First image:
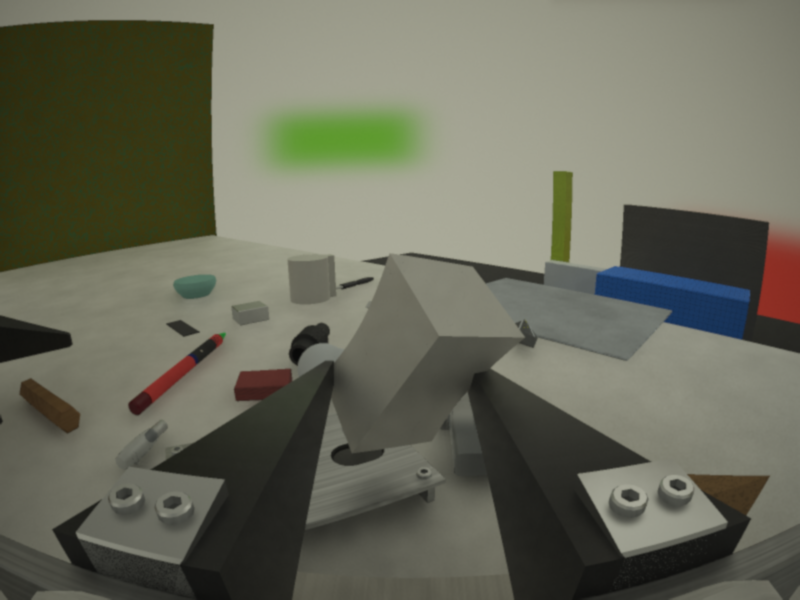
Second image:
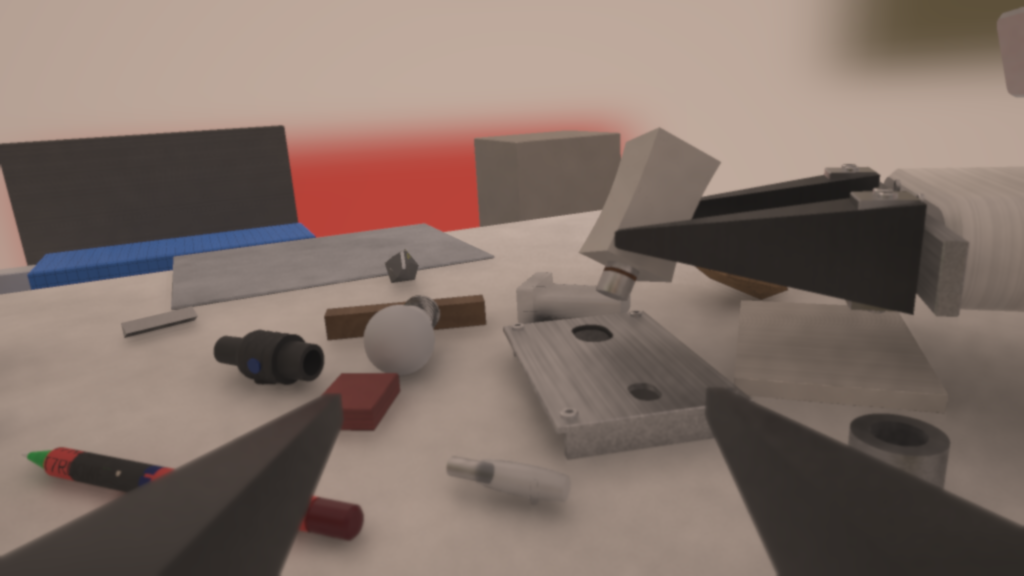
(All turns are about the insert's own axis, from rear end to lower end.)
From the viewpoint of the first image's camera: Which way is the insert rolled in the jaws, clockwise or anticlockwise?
anticlockwise
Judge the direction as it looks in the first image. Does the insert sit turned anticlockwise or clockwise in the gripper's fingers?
anticlockwise
